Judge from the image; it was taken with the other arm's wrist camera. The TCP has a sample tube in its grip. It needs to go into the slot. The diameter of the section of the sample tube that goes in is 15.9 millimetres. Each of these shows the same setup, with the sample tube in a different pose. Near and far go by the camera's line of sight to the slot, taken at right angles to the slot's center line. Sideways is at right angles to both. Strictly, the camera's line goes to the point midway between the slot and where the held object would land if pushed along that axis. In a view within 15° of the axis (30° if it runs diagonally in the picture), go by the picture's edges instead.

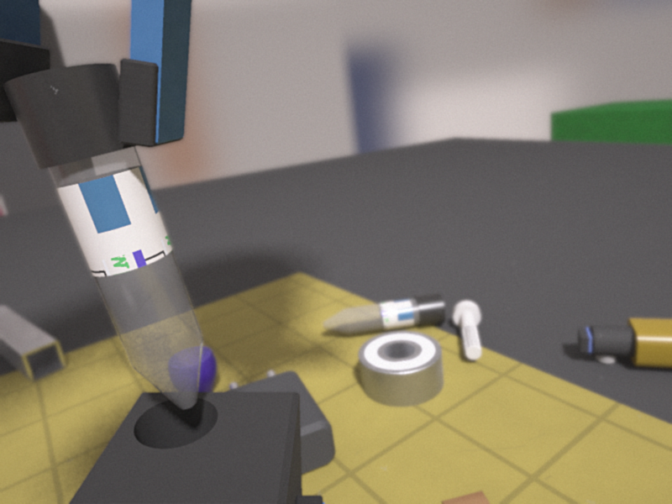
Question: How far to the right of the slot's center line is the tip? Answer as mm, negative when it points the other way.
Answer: 2.9

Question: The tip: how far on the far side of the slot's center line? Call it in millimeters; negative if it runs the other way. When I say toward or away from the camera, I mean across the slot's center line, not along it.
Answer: 0.9

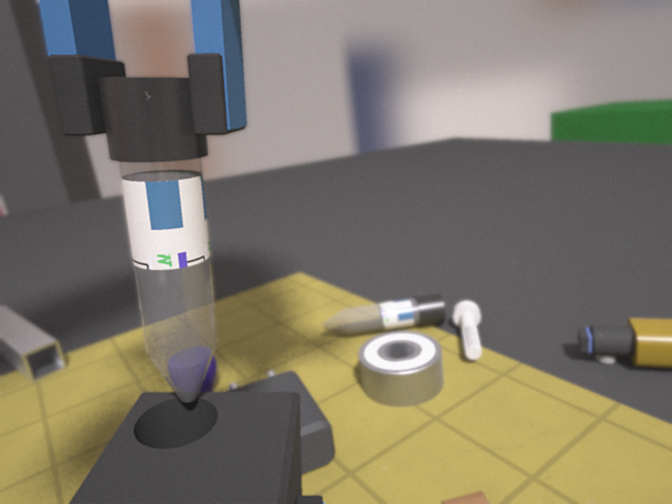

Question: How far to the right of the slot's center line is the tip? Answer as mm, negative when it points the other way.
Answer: 3.2

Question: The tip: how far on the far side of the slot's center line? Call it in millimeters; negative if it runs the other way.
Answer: 6.7

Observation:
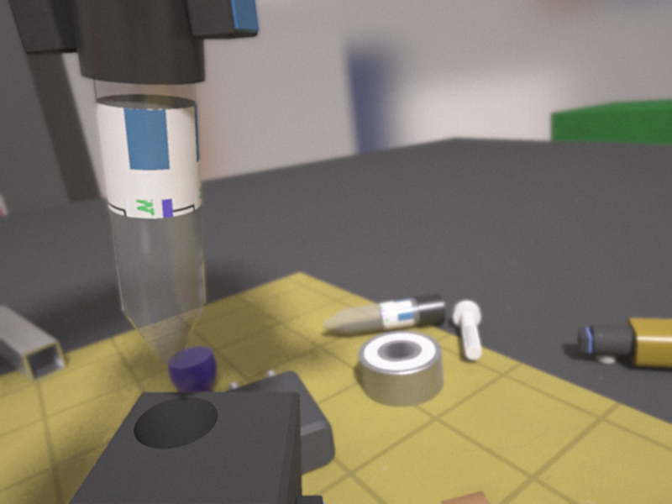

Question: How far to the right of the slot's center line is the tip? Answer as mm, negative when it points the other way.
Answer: 0.1

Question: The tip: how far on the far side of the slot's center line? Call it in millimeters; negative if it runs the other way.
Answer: -1.0

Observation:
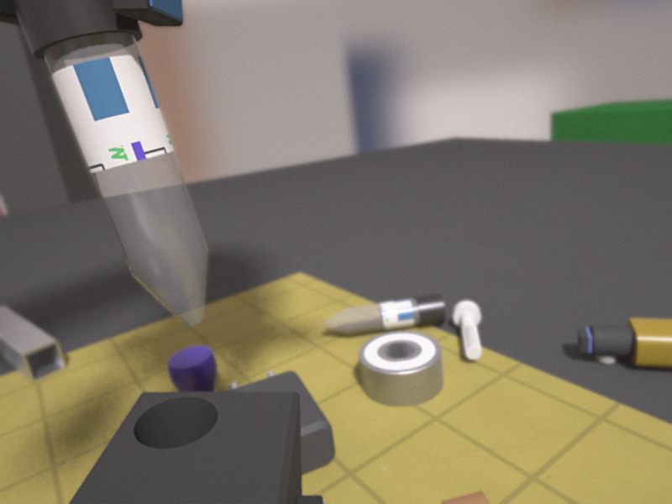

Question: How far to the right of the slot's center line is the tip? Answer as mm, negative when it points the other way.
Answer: 5.9

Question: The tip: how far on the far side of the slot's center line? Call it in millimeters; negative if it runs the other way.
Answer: 0.8

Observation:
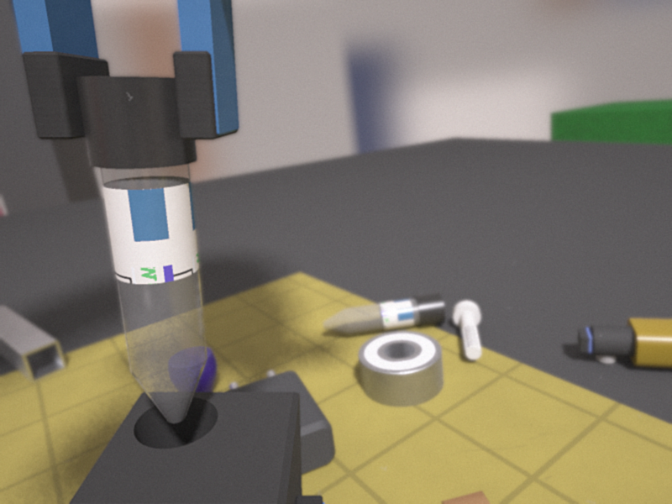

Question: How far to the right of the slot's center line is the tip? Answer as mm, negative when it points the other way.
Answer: 0.0

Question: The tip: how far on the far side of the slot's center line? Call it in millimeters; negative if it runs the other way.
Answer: 0.0

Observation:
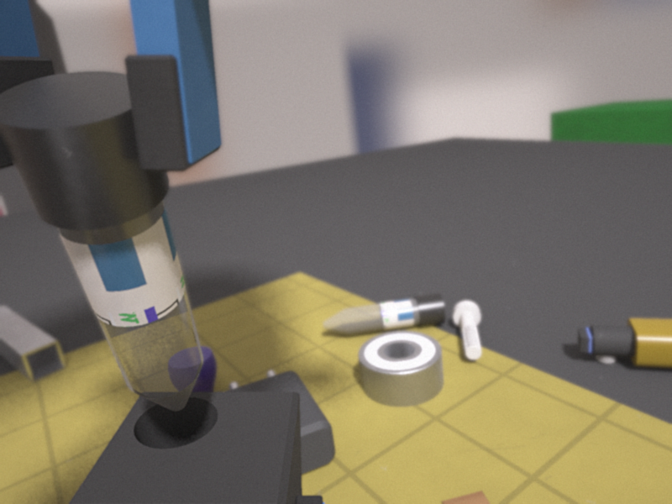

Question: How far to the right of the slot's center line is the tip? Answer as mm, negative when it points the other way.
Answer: 0.6

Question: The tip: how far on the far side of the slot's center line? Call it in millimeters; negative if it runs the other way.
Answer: 2.1

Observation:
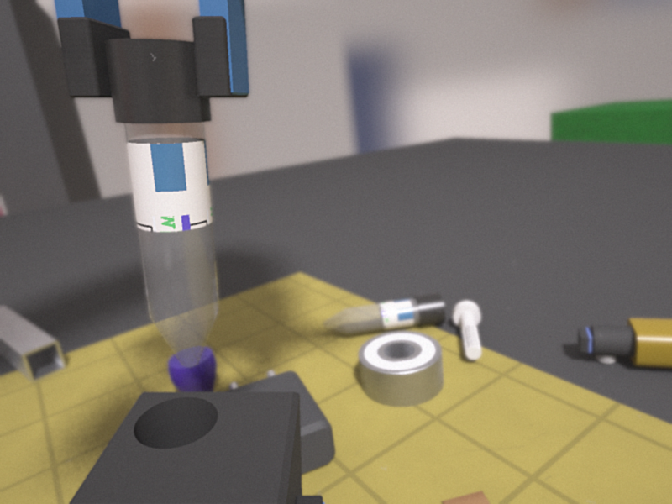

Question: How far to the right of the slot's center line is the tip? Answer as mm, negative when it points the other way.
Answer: 4.5

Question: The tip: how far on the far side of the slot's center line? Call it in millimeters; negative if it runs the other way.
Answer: 11.0
